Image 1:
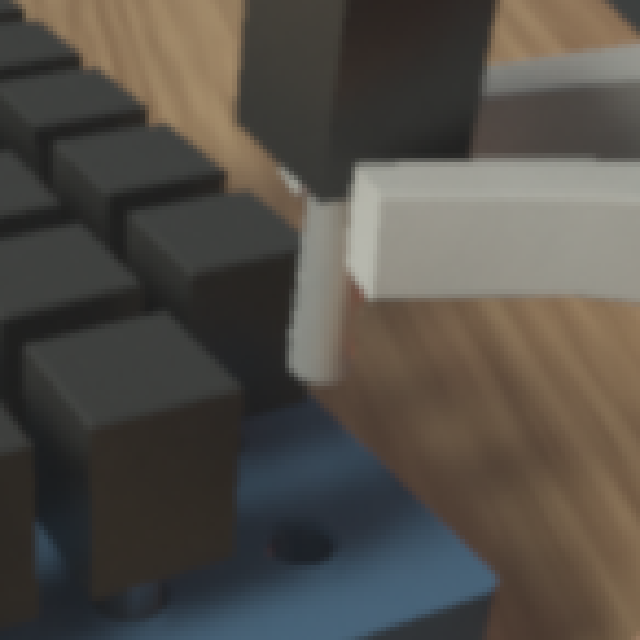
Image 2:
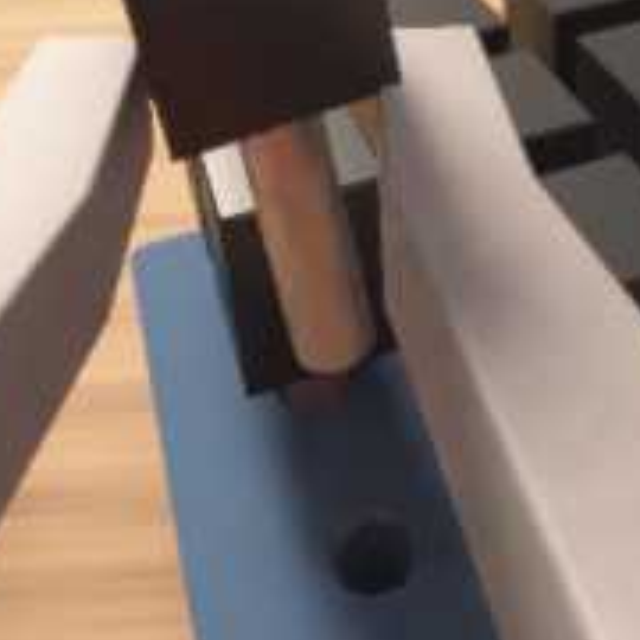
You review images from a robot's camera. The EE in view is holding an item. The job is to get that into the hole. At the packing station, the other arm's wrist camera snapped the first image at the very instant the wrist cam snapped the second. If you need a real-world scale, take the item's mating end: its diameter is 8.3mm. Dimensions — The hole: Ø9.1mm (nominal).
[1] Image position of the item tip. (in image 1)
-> (320, 363)
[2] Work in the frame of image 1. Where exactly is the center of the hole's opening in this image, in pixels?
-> (302, 541)
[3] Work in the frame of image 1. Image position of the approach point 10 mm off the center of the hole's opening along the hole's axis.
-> (307, 485)
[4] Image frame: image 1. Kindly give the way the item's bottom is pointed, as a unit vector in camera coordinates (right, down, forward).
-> [-0.09, 0.69, 0.71]
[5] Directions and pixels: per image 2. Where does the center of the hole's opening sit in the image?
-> (375, 551)
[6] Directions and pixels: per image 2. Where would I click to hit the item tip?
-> (334, 340)
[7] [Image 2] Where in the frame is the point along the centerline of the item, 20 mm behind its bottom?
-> (294, 181)
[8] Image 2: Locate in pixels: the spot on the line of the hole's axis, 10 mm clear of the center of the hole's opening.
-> (368, 487)
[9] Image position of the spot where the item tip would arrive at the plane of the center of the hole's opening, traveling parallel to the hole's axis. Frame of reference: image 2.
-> (359, 550)
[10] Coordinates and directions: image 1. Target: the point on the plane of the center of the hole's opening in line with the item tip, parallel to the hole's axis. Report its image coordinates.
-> (303, 549)
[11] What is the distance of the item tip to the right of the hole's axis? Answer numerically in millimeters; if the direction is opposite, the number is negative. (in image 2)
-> -2
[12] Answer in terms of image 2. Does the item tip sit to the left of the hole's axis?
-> yes
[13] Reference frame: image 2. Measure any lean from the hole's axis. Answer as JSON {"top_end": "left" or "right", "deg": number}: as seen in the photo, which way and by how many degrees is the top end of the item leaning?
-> {"top_end": "left", "deg": 6}
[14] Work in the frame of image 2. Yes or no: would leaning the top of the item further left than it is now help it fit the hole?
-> no
